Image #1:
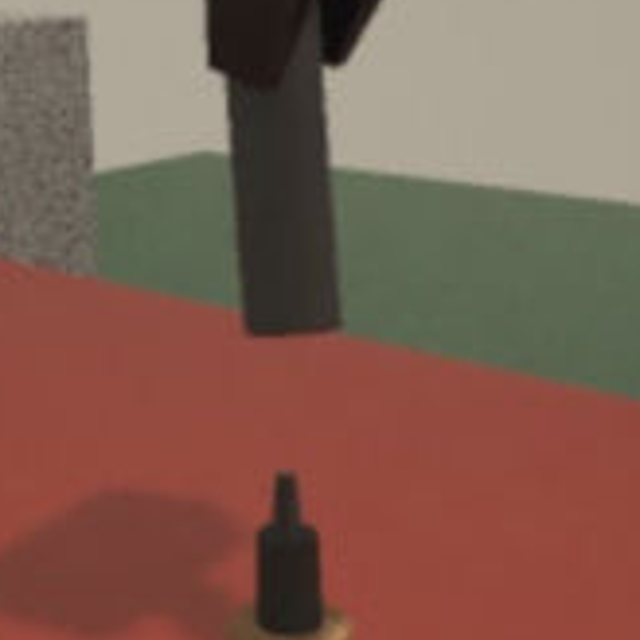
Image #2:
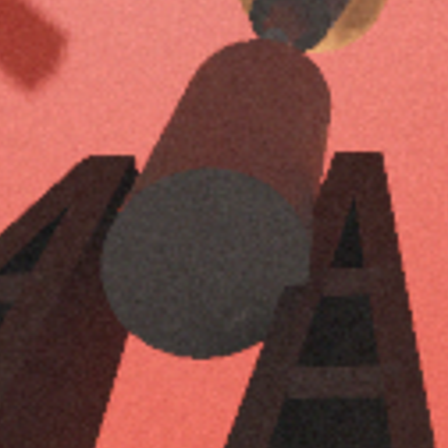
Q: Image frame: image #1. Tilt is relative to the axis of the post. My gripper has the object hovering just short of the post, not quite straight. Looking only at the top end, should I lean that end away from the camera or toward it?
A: Toward the camera.

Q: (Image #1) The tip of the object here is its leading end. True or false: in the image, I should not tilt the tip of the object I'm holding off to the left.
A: False

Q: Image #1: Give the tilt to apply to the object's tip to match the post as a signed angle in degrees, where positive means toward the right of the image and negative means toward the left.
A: -3°

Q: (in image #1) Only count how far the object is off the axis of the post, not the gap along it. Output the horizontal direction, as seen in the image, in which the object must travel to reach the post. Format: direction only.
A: left

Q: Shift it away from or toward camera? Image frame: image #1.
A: Toward

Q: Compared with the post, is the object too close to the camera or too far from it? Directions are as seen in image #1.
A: Too far

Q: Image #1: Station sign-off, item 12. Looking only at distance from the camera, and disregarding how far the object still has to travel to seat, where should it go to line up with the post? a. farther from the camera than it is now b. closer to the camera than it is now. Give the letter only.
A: b
